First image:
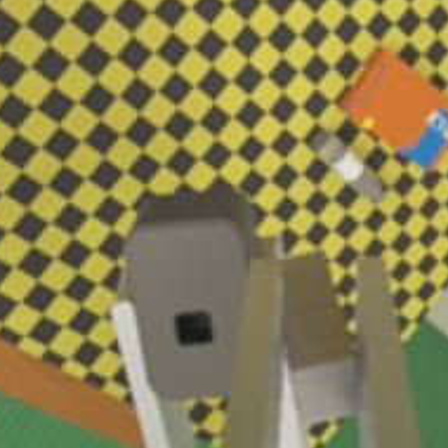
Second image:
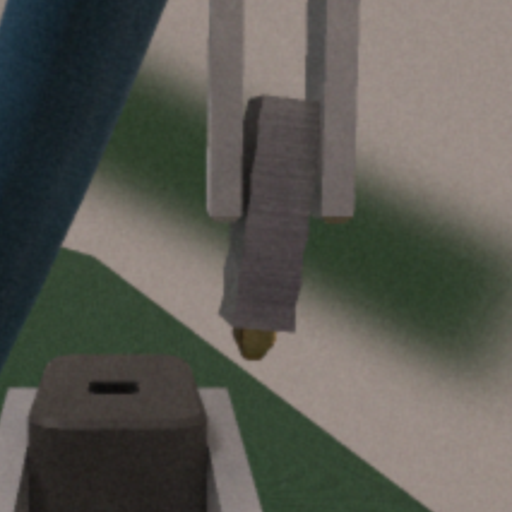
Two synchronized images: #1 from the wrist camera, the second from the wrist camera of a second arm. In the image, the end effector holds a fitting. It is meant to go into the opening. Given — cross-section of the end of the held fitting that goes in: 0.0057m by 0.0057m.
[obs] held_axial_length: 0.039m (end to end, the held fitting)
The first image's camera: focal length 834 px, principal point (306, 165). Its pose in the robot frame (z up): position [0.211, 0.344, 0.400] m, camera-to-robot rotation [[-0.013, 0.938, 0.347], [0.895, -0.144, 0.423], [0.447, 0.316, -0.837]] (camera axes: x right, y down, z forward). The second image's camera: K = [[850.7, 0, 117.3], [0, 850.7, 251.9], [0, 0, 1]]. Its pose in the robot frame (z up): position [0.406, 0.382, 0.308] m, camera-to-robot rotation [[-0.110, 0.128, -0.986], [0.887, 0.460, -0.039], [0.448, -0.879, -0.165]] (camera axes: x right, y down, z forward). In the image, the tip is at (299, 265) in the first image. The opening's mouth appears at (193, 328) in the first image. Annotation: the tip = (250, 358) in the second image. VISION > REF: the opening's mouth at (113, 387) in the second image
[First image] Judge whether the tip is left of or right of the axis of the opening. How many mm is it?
Right, 17 mm

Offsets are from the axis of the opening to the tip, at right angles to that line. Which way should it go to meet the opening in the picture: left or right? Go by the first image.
Left

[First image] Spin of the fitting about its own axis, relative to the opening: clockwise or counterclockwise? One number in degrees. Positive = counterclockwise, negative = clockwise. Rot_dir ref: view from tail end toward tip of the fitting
6

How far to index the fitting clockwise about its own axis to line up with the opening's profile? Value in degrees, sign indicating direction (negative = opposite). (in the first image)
6

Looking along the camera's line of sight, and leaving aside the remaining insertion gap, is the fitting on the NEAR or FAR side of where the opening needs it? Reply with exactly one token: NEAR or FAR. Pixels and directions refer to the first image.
NEAR

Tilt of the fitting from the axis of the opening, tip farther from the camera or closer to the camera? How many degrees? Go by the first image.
Farther, 1°

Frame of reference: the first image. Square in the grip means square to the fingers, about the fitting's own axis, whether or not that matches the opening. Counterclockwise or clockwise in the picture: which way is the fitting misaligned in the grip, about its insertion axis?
counterclockwise

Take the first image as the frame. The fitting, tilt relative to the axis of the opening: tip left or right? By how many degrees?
Left, 6°

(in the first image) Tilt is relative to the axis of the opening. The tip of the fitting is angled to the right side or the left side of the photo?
It is angled to the left side.

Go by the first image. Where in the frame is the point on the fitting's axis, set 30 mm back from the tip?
(319, 356)

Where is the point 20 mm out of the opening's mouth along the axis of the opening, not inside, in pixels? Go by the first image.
(177, 392)

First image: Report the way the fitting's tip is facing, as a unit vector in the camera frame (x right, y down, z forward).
[-0.10, -0.32, 0.94]

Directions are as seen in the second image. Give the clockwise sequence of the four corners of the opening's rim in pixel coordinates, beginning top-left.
(91, 381), (135, 381), (136, 393), (89, 393)

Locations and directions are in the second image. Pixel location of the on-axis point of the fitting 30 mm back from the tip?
(277, 160)

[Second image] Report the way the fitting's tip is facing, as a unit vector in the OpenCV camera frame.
[-0.11, 0.99, 0.11]

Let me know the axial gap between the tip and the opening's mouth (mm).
1 mm

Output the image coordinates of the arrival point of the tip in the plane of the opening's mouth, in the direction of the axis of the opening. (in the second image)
(250, 367)

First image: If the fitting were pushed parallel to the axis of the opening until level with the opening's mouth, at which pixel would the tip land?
(299, 262)
